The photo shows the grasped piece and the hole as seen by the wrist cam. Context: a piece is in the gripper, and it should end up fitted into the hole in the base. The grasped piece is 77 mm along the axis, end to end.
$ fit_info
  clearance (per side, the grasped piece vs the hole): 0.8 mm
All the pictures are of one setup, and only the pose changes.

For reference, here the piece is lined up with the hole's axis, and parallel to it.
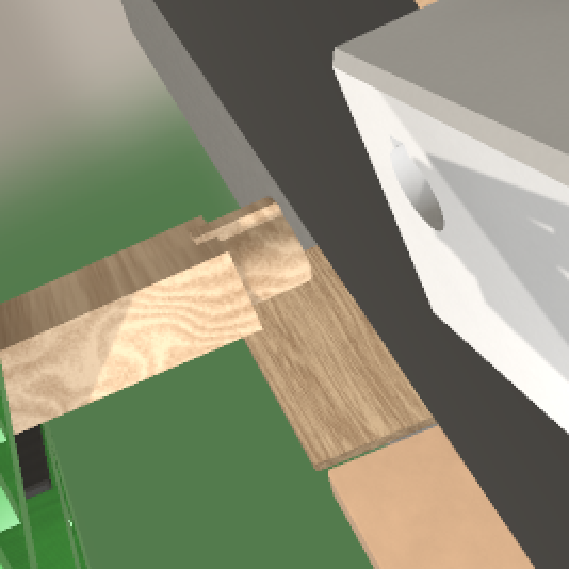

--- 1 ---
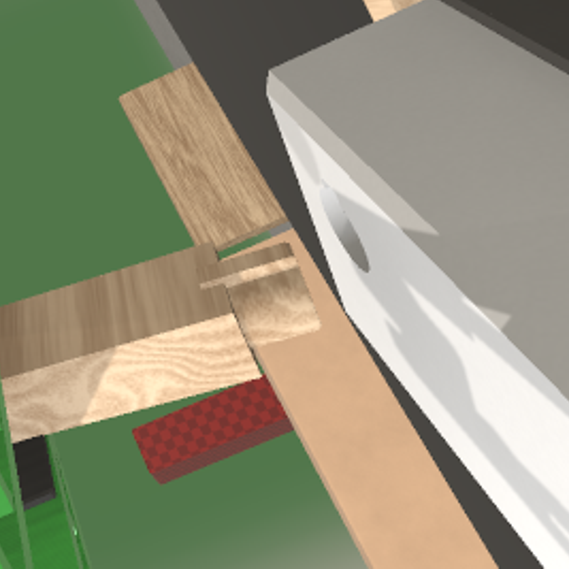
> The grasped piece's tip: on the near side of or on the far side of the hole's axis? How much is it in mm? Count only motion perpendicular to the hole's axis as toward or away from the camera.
5 mm to the near side

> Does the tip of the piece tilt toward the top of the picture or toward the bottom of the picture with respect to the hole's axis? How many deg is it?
6.8° down

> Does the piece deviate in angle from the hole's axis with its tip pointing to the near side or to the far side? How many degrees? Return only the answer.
8.6° to the near side
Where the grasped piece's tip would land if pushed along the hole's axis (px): [369, 260]
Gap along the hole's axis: 9 mm
